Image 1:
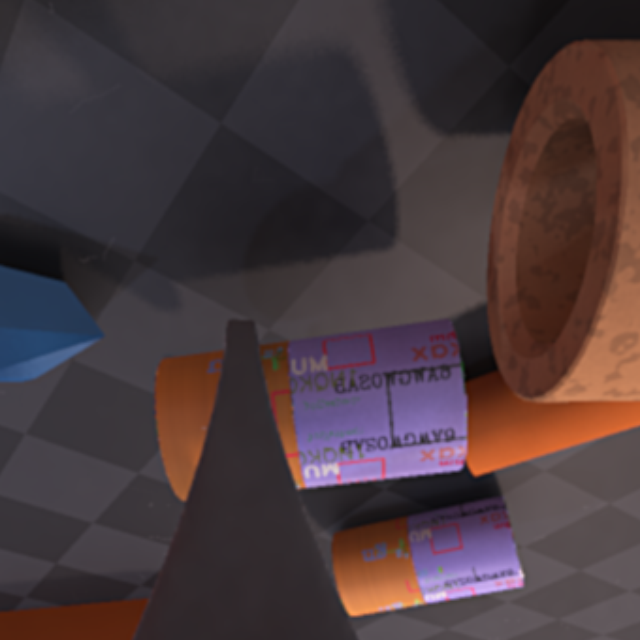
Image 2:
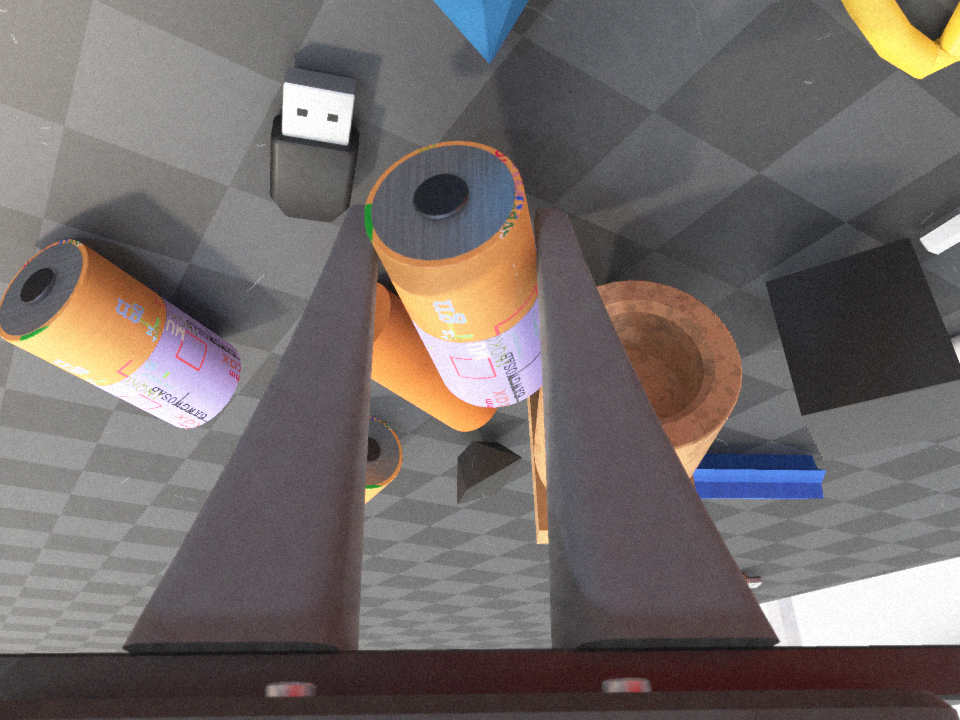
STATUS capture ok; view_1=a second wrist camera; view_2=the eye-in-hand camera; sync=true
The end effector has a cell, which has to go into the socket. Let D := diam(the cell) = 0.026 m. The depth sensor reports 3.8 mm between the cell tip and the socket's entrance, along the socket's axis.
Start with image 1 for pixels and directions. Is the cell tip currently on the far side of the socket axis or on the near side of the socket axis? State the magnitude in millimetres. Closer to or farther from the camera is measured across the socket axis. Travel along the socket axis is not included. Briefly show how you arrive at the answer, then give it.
Image 1: tip at [454, 395], socket at [539, 237]
Image 2: tip at [496, 353], socket at [642, 359]
Let g be the gap along the axis, d the offset away from image 1's camera, and s the offset downward in image 1
s ≈ 22.8 mm
In image 1 it looks 10.6 mm out along the axis: 0.93 g + 0.36 d - 0.04 s = 10.6
In image 2 it looks -29.5 mm across the axis (right is positive): -0.92 d - 0.39 s = -29.5
Solving: g = 3.7 mm, d = 22.4 mm
Answer: 22.4 mm to the far side
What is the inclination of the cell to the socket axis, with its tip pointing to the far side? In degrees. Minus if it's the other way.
-7
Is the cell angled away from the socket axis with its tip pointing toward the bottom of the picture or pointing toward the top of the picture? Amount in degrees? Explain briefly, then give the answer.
Tip at [454, 395]
50 mm back along its center line: [174, 430]
If it were straight, that would be at [165, 399]
The difference has a component of 35.6 px toward the bottom of the picture
At about 5.66 px/mm, that's 35.6 / 5.66 = 6.3 mm
Its tail end leans asin(6.3 / 50) = 7° that way, so its tip points toward the top of the picture
Answer: 7° up
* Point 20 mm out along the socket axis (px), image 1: [390, 238]
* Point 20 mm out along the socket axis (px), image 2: [659, 309]
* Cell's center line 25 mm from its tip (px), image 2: [473, 288]
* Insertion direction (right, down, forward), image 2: [0.02, 0.50, 0.87]
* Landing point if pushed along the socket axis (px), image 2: [496, 362]
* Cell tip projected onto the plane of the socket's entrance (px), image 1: [475, 394]
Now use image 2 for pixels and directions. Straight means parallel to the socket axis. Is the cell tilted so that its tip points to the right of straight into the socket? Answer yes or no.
yes
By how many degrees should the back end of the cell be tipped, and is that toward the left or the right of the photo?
9°, toward the right.
